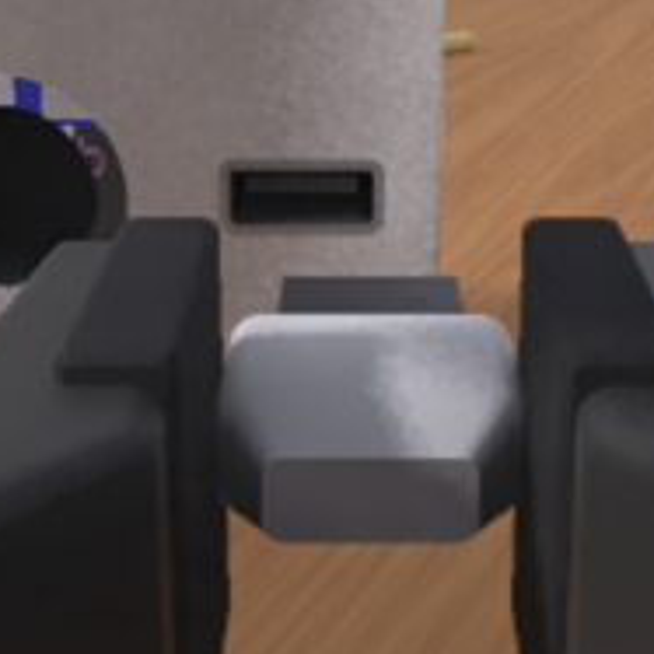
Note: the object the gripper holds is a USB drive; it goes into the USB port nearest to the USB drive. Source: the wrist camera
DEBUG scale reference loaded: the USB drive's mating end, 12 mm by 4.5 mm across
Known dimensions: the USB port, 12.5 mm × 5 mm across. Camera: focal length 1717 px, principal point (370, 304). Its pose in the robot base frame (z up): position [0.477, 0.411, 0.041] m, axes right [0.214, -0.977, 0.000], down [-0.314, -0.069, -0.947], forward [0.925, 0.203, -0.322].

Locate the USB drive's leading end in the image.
(370, 305)

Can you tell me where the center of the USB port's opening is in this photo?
(301, 197)

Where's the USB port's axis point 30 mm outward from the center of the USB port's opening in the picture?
(285, 309)

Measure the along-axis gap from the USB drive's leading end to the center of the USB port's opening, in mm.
33 mm

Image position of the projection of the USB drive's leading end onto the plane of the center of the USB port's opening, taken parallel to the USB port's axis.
(370, 183)

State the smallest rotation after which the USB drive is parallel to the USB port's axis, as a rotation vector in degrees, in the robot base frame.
[0, 0, 0]

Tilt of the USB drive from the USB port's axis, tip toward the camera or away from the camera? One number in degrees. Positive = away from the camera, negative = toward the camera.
0

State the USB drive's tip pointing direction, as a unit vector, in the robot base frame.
[0.98, 0.21, 0.00]

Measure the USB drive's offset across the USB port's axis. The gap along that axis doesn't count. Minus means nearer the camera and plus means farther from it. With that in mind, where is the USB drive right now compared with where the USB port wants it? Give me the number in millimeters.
-2 mm

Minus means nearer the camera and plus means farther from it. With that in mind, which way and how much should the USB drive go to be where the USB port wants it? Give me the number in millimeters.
+2 mm

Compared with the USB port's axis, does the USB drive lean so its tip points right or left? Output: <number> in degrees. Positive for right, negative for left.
0

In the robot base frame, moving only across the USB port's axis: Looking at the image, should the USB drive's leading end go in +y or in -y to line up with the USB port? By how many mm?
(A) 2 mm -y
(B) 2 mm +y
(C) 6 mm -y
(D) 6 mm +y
D

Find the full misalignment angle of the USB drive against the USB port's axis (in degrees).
0 deg
